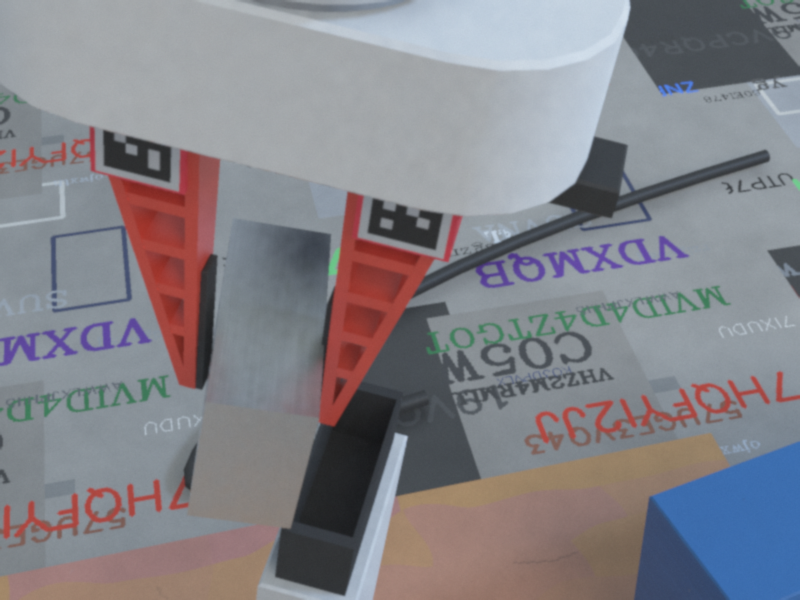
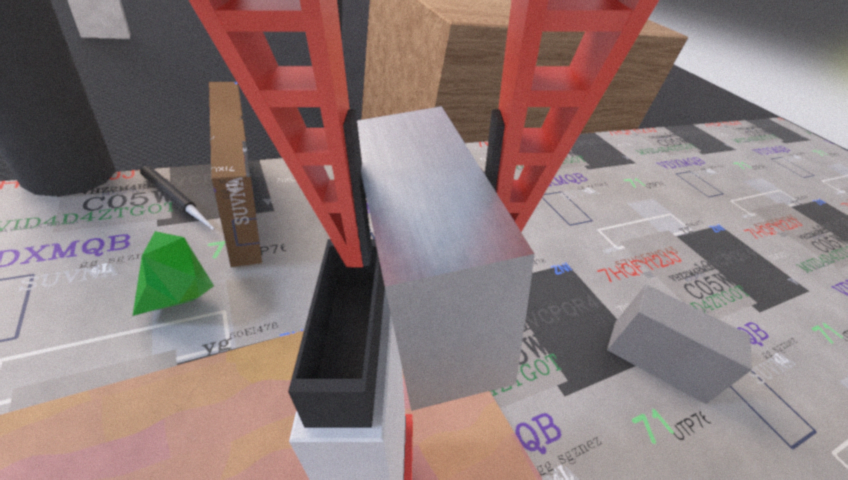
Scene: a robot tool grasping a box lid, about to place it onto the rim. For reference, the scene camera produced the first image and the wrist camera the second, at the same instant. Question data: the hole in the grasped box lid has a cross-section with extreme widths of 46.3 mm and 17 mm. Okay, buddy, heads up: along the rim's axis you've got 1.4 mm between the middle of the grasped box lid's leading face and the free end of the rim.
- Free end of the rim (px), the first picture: (345, 456)
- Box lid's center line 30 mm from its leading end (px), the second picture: (422, 193)
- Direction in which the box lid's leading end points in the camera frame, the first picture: [-0.21, 0.70, 0.68]
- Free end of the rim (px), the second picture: (343, 302)
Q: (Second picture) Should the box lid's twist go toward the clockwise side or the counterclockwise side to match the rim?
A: clockwise
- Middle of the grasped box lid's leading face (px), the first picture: (249, 425)
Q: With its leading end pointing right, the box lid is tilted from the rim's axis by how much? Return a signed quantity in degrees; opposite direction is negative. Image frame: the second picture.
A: +4.3
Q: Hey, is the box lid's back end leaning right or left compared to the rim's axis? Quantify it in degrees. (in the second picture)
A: Left, 4.3°
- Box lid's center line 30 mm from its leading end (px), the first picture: (270, 327)
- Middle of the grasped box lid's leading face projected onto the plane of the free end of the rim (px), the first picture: (249, 430)
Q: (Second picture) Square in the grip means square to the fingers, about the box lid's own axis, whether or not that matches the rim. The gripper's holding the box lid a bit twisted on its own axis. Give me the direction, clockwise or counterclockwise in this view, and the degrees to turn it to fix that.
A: Clockwise, 12.7°
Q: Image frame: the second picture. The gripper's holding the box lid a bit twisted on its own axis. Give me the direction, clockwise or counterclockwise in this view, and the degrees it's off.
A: Counterclockwise, 12.7°
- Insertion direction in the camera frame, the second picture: [0.00, 0.74, 0.67]
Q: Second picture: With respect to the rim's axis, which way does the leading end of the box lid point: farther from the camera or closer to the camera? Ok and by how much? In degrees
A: Closer, 1.0°
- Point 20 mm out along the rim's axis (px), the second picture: (329, 239)
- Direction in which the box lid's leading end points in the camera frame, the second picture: [0.08, 0.74, 0.66]
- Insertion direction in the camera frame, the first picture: [-0.14, 0.72, 0.68]
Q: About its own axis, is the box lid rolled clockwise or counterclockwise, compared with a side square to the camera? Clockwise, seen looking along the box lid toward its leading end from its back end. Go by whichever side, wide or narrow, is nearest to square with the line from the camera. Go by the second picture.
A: Counterclockwise
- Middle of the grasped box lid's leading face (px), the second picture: (433, 299)
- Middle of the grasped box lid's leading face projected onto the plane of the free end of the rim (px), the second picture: (432, 303)
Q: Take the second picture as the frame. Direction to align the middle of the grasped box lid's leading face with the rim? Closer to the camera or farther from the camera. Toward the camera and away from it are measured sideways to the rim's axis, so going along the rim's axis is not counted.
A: Farther
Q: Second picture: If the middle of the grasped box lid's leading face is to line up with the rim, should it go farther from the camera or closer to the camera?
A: Farther
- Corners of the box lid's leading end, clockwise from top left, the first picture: (213, 333), (304, 346), (290, 529), (186, 516)
